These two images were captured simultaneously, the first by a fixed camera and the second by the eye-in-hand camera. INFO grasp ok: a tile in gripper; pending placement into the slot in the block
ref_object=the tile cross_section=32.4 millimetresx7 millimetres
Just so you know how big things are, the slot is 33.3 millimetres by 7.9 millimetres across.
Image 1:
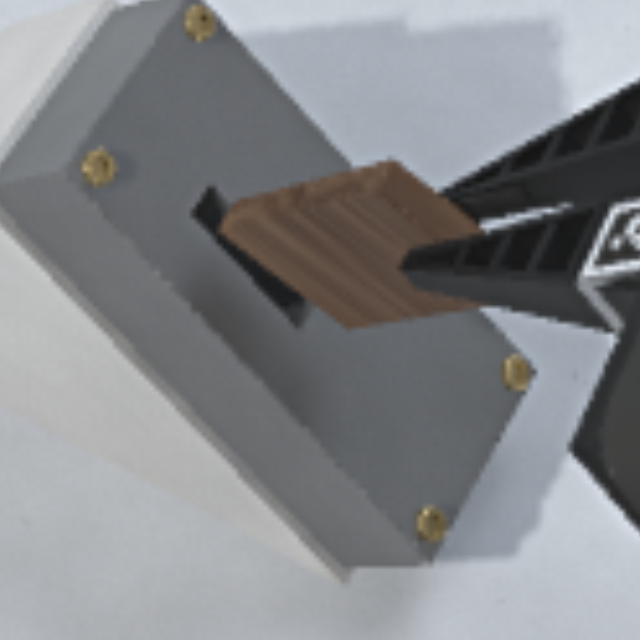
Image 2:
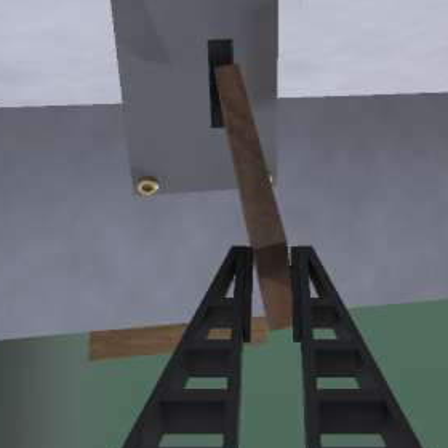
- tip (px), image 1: (290, 265)
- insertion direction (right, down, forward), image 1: [-0.57, 0.23, 0.79]
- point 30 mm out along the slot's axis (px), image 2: (224, 146)
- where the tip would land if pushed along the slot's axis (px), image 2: (231, 82)
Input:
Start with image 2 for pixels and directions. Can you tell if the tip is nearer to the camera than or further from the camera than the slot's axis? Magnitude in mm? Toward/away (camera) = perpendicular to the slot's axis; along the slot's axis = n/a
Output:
nearer, 0.7 mm
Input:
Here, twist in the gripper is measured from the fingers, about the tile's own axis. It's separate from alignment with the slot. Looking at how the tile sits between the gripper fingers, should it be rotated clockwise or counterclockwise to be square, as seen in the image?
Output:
Clockwise
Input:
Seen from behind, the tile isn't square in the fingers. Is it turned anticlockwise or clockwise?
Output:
anticlockwise
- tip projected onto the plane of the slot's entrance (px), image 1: (250, 272)
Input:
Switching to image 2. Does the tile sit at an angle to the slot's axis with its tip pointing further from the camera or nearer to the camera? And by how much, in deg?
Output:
nearer, 7.5°
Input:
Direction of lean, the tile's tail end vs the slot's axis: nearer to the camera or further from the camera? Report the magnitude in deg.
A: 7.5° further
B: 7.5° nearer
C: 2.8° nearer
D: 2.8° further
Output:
A
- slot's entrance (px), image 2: (221, 85)
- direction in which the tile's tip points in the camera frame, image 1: [-0.42, 0.24, 0.88]
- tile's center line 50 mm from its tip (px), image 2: (268, 250)
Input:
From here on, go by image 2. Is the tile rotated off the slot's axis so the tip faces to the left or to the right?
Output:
left
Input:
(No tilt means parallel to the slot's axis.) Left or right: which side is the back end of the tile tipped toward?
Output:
Right
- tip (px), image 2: (233, 106)
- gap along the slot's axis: 12.7 mm
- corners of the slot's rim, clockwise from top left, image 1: (210, 183), (318, 300), (299, 331), (190, 213)
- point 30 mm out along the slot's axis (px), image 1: (354, 240)
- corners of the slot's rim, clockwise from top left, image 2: (207, 39), (232, 38), (235, 127), (211, 128)
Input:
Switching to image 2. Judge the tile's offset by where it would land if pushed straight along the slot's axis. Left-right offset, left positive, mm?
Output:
-3.1 mm
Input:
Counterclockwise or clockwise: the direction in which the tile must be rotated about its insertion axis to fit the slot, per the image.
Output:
clockwise
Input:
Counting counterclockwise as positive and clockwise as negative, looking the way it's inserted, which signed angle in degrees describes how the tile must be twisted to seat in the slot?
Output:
-6.6°
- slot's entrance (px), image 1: (255, 257)
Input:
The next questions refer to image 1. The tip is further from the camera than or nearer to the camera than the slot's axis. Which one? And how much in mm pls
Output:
nearer, 1.9 mm
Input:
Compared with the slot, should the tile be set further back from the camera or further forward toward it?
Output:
Further back
